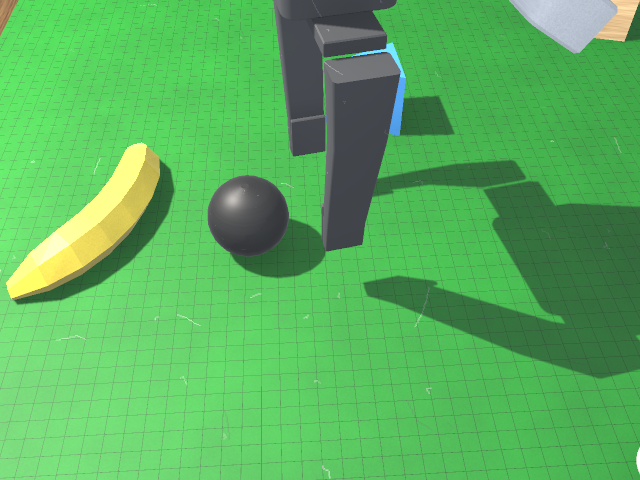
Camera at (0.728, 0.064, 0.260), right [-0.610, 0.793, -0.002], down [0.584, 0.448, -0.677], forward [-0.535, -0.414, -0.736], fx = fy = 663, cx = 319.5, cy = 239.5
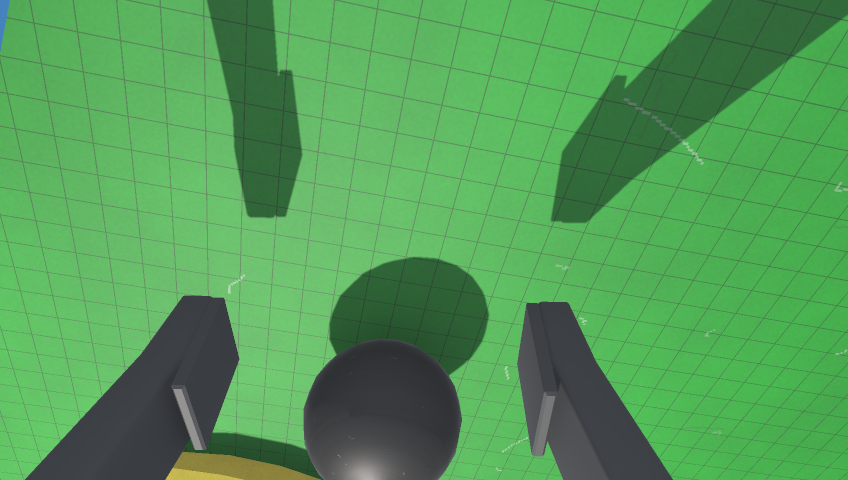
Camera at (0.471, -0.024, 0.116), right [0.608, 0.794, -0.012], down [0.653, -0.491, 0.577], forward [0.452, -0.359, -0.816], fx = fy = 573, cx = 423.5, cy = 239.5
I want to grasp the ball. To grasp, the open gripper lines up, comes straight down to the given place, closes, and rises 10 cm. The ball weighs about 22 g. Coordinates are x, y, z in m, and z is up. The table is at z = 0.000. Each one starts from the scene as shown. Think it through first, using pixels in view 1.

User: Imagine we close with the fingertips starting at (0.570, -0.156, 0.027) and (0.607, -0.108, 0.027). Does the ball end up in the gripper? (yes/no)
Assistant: Open fingertips: (172, 177) and (185, 262)
Their height above the table: 0.027 m
Way in: clear.
Between the pads: nothing. They close 0.006 m to the side of it.
Answer: no

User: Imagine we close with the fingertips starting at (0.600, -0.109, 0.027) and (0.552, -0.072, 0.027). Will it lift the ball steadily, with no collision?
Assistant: Open fingertips: (194, 250) and (320, 227)
Their height above the table: 0.027 m
Way in: clear.
The fingers overlap it by 0.008 m from their tips.
They only catch its edge, so the first finger pushes it aside.
Answer: No.
